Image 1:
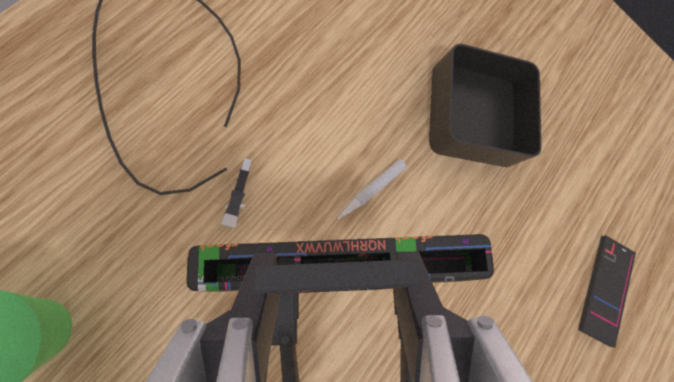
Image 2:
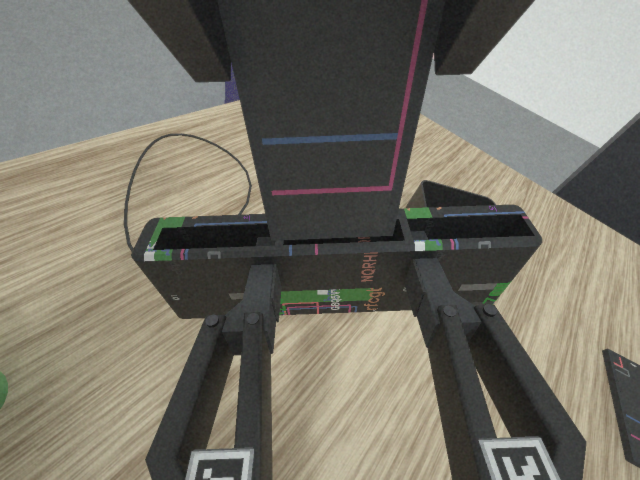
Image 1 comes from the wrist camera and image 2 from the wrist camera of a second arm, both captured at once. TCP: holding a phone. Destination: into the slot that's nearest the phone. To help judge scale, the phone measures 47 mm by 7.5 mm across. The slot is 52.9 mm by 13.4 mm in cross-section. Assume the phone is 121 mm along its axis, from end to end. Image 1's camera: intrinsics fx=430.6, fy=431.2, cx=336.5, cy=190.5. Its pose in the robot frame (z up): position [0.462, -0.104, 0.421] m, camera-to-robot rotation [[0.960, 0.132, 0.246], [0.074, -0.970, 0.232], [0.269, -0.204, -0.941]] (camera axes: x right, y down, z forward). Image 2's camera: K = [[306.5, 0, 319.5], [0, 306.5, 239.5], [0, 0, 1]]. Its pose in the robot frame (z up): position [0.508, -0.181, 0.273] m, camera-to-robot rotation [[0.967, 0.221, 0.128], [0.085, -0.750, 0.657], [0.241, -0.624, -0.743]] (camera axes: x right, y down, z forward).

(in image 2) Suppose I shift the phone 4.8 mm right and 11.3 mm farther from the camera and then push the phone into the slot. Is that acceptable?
Yes. It's already straight, so go ahead.

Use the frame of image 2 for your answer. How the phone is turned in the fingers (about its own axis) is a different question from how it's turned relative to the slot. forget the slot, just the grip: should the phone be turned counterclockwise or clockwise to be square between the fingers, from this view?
clockwise

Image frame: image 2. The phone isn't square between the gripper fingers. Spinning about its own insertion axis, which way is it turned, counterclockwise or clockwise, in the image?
counterclockwise
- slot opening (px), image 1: (345, 265)
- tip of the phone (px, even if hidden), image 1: (336, 284)
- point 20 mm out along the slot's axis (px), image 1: (346, 263)
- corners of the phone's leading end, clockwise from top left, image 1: (295, 280), (377, 277), (378, 288), (295, 291)
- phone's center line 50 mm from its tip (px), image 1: (336, 282)
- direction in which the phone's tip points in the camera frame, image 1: [0.00, 0.23, 0.97]
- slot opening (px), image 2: (342, 231)
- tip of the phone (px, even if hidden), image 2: (331, 232)
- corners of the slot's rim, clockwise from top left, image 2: (284, 223), (398, 218), (405, 240), (283, 245)
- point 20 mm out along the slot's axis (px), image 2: (344, 197)
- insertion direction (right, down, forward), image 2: [0.02, 0.66, 0.75]
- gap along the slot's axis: 11.6 mm
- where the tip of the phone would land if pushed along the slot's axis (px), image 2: (331, 250)
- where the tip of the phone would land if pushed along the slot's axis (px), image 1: (336, 285)
